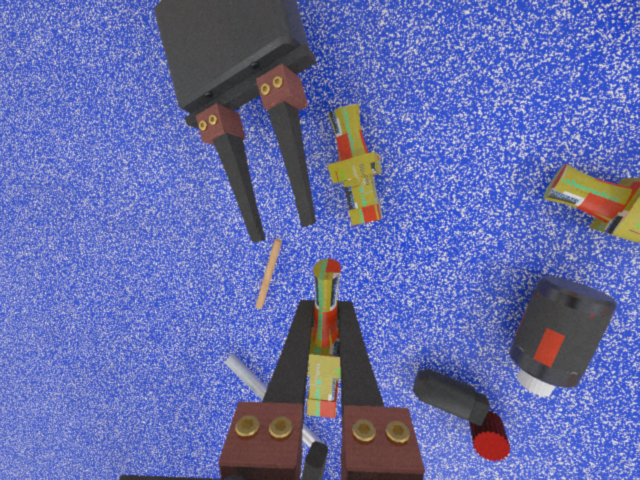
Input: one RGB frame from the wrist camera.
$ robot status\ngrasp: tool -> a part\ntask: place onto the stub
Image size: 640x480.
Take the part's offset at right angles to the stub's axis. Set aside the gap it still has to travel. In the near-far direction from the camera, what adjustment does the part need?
Move it nearer the camera.
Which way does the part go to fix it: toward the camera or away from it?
Toward the camera, 13.4 mm.
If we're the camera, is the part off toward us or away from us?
away from us
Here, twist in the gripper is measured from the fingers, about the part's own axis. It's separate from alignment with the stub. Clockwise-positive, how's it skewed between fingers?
+5°
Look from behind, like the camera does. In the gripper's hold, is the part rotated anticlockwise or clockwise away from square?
It's rotated clockwise by 5 degrees.
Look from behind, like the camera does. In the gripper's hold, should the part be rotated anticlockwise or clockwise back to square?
It should be rotated anticlockwise by 5 degrees.
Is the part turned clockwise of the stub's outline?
No.
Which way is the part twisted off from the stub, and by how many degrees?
Counterclockwise, 13°
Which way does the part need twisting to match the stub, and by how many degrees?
Clockwise, 13°
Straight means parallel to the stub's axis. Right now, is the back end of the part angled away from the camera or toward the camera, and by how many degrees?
Toward the camera, 8 degrees
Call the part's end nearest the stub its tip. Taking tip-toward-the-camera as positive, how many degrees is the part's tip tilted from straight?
-8 degrees
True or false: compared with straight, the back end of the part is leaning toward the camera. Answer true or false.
true
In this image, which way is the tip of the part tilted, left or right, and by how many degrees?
Right, 7 degrees
